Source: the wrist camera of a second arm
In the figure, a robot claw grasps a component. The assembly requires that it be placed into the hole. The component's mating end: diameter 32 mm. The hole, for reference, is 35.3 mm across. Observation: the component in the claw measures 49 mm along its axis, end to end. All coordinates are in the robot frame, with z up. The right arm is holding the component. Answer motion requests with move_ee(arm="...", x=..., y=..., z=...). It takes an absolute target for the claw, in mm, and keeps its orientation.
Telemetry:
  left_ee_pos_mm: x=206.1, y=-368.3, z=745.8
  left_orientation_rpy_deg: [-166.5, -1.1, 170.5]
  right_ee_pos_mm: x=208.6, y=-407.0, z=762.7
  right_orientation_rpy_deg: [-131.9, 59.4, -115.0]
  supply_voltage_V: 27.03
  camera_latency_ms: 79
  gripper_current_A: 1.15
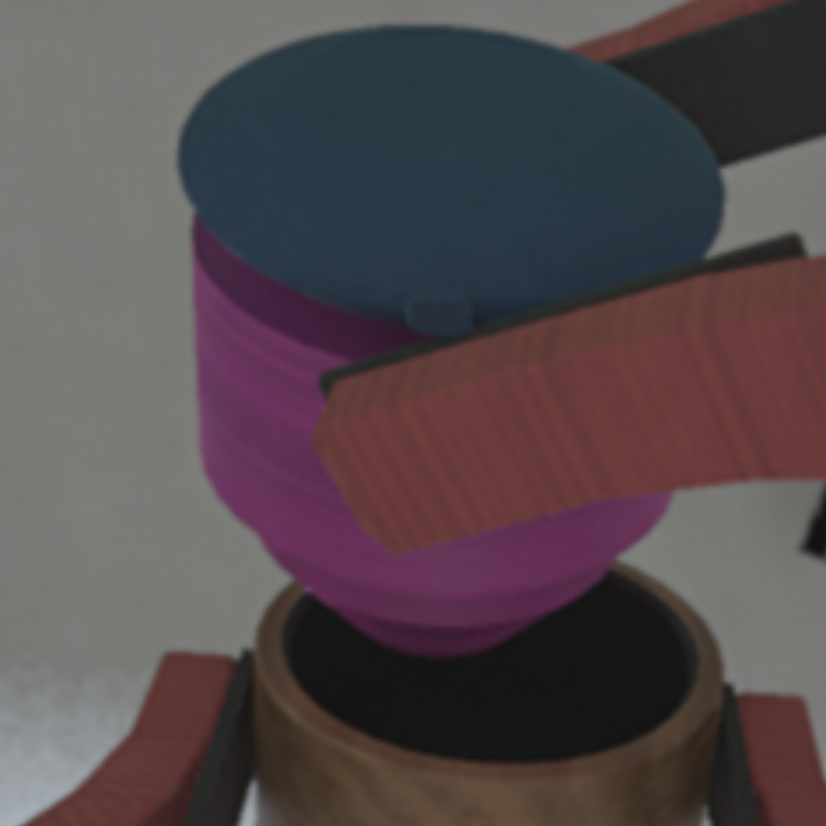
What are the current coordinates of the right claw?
x=208.6, y=-407.0, z=762.7
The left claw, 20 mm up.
move_ee(arm="left", x=206.1, y=-368.3, z=765.8)
